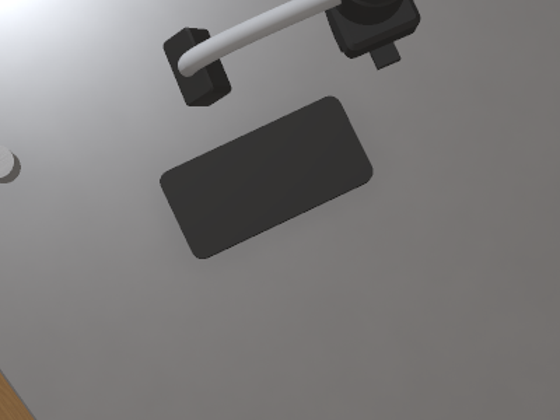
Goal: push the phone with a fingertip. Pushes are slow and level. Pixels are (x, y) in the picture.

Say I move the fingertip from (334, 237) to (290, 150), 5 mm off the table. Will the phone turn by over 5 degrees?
Yes.
